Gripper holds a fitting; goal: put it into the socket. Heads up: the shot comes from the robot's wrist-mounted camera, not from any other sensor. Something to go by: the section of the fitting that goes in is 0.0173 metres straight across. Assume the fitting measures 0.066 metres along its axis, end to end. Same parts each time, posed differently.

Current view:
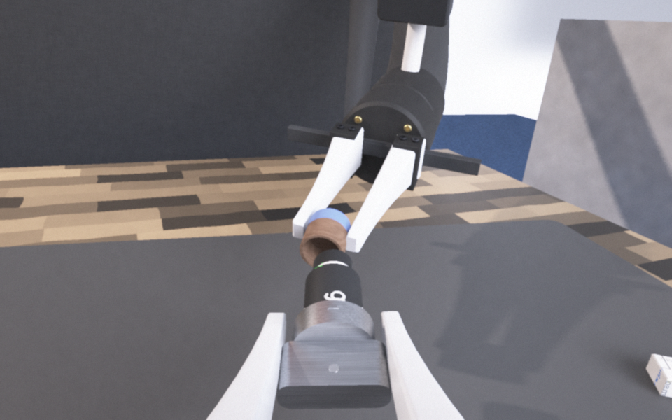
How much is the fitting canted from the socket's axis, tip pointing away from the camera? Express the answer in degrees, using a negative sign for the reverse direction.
3
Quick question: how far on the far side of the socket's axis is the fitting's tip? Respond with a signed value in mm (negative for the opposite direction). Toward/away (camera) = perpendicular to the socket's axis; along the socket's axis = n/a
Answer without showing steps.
-9.4
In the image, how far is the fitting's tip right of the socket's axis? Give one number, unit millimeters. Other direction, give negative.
6.6
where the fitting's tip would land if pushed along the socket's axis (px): (339, 242)
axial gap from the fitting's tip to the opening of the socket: 16.0 mm

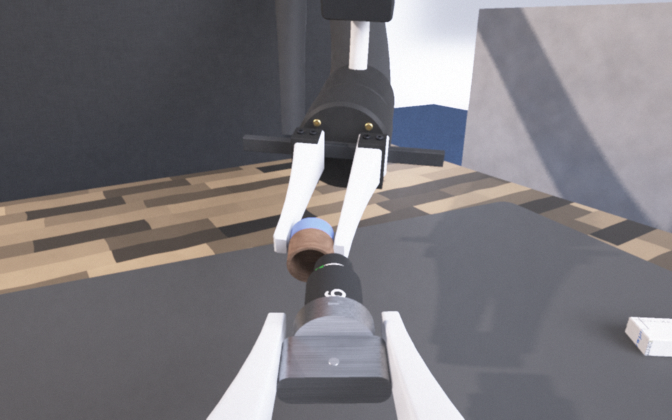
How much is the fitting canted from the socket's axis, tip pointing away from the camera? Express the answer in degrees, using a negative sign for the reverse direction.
5
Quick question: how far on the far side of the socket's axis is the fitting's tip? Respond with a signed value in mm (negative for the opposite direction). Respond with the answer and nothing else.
-3.0
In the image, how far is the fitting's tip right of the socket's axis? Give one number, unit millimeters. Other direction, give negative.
10.4
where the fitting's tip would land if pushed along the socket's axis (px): (333, 260)
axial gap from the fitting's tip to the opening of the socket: 5.3 mm

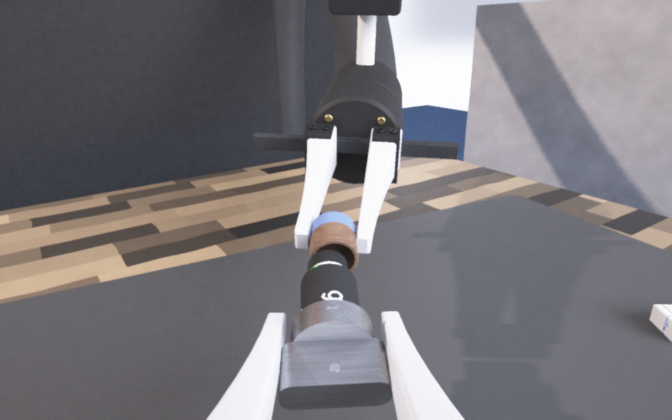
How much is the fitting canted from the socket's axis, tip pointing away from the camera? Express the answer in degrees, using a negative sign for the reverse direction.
0
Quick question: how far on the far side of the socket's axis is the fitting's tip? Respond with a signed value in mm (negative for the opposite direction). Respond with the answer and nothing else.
-0.2
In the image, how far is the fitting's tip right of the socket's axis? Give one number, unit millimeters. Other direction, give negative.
-3.1
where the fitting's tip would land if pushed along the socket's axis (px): (327, 259)
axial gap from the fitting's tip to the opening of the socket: 3.3 mm

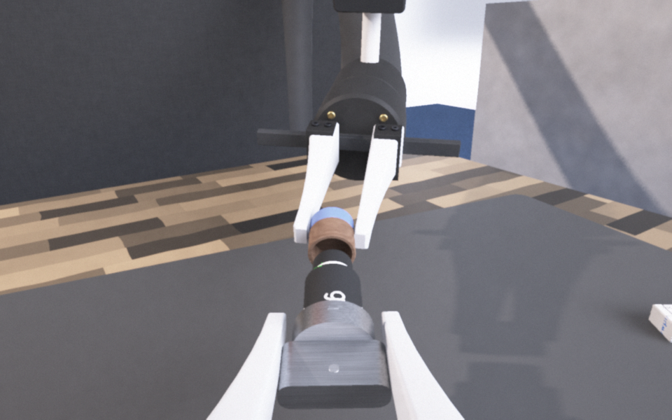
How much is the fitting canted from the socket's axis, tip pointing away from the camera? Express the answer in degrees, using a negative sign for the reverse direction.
0
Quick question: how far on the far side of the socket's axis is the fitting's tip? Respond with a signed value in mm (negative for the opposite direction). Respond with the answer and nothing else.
-0.2
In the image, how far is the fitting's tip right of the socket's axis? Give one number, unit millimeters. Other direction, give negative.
0.2
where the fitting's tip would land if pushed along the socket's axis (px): (332, 254)
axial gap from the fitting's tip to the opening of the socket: 6.9 mm

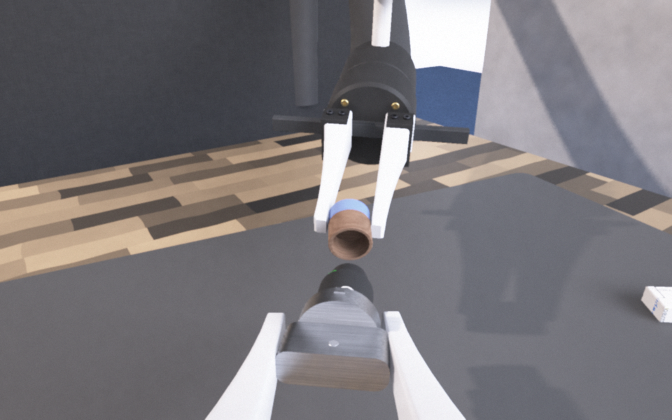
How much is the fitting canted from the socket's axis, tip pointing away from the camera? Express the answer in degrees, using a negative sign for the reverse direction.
21
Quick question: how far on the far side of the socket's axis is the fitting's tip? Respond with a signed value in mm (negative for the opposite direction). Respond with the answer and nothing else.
0.5
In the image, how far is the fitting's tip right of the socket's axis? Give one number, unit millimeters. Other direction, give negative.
-1.7
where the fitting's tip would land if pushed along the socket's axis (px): (347, 245)
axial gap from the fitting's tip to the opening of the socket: 23.1 mm

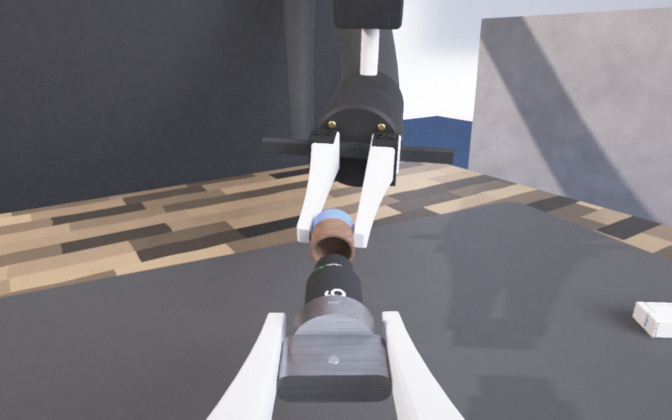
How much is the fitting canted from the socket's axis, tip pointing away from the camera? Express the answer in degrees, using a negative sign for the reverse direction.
4
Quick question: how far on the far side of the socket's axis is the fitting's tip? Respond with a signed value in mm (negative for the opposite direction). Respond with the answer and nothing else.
-5.4
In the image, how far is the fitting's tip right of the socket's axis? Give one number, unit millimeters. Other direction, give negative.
0.3
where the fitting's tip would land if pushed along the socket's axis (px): (333, 243)
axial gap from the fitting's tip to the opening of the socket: 19.7 mm

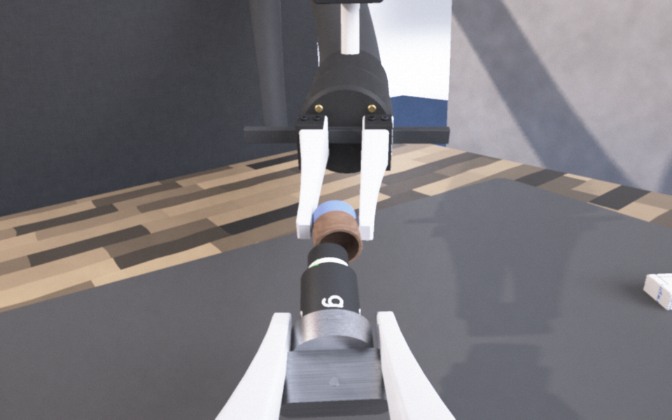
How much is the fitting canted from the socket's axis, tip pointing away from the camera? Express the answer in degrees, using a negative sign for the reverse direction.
-10
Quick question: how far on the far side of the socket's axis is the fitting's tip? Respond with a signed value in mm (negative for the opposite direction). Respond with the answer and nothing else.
-2.1
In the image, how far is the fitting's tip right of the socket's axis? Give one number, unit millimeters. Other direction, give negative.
-5.1
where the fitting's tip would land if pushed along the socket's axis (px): (326, 246)
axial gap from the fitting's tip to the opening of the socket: 6.7 mm

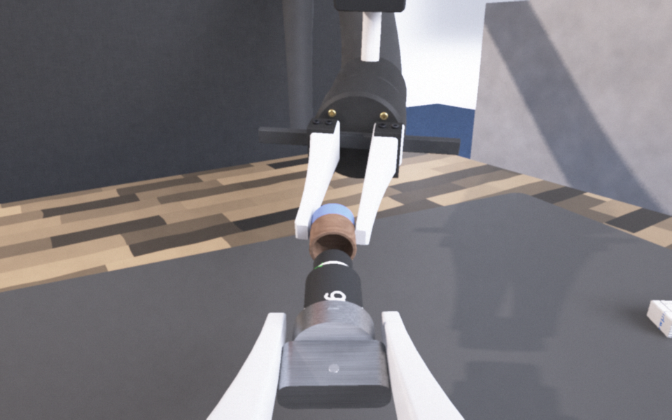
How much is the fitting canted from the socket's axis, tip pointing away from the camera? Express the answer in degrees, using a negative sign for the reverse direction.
0
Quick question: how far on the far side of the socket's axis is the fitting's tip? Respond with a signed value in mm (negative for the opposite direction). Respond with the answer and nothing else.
0.0
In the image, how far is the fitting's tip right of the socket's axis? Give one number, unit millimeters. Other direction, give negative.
0.0
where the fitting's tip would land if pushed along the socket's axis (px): (332, 250)
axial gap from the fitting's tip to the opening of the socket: 9.8 mm
